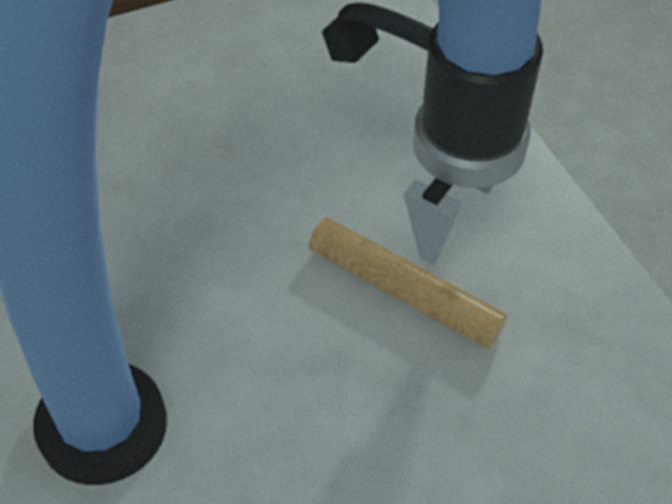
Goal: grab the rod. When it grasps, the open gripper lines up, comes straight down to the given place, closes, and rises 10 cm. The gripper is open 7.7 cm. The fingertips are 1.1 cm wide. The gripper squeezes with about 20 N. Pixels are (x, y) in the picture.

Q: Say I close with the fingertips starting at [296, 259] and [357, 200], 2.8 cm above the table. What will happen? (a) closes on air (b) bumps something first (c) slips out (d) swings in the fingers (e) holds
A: c
